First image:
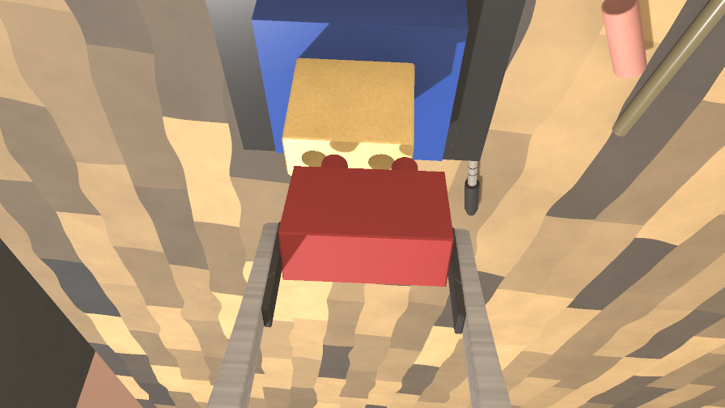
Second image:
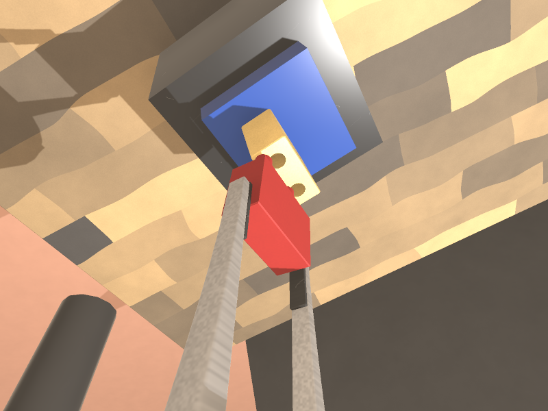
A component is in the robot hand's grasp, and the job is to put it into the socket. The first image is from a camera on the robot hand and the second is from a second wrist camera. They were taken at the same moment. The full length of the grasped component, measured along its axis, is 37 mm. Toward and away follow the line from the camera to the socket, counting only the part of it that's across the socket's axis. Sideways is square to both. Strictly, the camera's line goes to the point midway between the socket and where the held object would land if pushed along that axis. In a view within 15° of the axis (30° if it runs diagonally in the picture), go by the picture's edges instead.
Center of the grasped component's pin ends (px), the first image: x=369, y=165
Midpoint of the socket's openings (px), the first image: x=347, y=160
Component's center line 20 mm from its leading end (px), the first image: x=367, y=211
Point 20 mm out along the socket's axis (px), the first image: x=342, y=220
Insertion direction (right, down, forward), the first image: [0.06, -0.82, 0.57]
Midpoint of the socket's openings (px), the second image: x=287, y=176
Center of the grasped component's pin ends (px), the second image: x=275, y=176
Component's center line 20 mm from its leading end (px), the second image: x=272, y=208
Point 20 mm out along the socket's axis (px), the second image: x=299, y=201
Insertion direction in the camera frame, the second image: [-0.20, -0.57, 0.80]
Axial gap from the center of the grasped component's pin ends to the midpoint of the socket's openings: 4.6 mm
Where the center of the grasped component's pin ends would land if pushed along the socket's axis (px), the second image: x=273, y=171
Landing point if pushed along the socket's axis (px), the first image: x=370, y=152
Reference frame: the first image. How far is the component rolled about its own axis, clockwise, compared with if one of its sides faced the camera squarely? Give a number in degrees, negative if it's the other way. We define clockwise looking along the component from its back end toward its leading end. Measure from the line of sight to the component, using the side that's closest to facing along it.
-1
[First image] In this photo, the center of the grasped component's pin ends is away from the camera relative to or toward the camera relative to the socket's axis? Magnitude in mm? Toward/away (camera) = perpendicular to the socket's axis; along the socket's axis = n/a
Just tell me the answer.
Toward, 4.4 mm
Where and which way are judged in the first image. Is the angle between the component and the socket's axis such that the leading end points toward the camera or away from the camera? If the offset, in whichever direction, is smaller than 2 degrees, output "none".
Away
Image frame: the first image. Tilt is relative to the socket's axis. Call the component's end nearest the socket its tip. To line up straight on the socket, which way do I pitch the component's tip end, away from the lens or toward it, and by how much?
Toward the lens, 17°
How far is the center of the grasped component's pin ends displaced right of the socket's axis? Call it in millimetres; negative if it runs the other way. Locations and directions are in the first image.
6.1
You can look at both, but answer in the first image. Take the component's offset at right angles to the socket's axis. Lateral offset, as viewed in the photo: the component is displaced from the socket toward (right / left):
Right
